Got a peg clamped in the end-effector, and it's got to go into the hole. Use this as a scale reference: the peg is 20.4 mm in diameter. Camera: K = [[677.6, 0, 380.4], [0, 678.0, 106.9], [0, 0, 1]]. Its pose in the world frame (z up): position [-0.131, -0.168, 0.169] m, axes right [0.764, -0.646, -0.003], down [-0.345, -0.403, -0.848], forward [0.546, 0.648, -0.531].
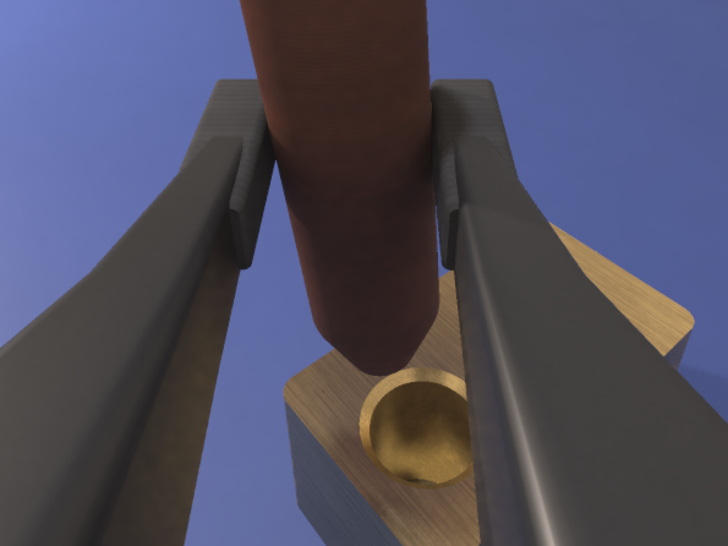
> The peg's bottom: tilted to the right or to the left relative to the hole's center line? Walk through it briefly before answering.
Bottom at (381, 344)
50 mm back along its center line: (349, 109)
If it were straight, that would be at (380, 89)
The difference has a component of 28.5 px to the left
At about 7.83 px/mm, that's 28.5 / 7.83 = 3.6 mm
Its tail end leans asin(3.6 / 50) = 4° that way, so its bottom points to the right
Answer: right
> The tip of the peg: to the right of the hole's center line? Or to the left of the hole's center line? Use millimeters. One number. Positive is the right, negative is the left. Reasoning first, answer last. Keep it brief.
Bottom at (381, 344), hole at (424, 423)
Gap along the axis ≈ 32.4 mm
Pushed straight in, it lands at (381, 455)
Its miss has a component of 42.1 px to the left
Scale that way ≈ 5.04 px/mm
Offset = 42.1 / 5.04 = 8.4 mm
Answer: -8.4
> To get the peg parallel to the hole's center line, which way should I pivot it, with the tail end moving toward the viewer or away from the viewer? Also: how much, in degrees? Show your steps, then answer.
If it were straight, the peg would be seen about 39° from end-on
It's seen about 34° from end-on
Its tail end leans 39 - 34 = 5° toward the viewer, so its bottom points away from the viewer
Answer: away, 5°
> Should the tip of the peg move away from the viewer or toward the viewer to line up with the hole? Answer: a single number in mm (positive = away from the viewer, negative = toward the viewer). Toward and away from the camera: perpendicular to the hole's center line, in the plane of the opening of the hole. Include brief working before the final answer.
Bottom at (381, 344), hole at (424, 423)
Gap along the axis ≈ 32.4 mm
Pushed straight in, it lands at (381, 455)
Its miss has a component of 33.7 px toward the viewer
Scale that way ≈ 4.76 px/mm
Offset = 33.7 / 4.76 = 7.1 mm
Answer: +7.1
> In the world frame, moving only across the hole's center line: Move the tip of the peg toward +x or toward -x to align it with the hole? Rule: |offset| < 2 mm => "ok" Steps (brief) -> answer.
Move to the right ≈ 8.4 mm, along [0.73, -0.69, 0.00]
Move away from the viewer ≈ 7.1 mm, along [0.69, 0.73, 0.00]
x: 8.4 × 0.73 + 7.1 × 0.69 = 11.0 mm
Answer: +x
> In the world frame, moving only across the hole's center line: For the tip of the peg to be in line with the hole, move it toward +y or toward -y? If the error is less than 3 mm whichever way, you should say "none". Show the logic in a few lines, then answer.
Move to the right ≈ 8.4 mm, along [0.73, -0.69, 0.00]
Move away from the viewer ≈ 7.1 mm, along [0.69, 0.73, 0.00]
y: 8.4 × -0.69 + 7.1 × 0.73 = -0.6 mm
Answer: none
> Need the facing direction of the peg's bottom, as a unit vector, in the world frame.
[0.11, 0.02, -0.99]
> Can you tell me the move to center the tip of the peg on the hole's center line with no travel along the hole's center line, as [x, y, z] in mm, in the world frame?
[10.9, -0.6, 0.0]
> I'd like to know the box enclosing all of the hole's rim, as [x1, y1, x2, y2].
[369, 375, 480, 478]
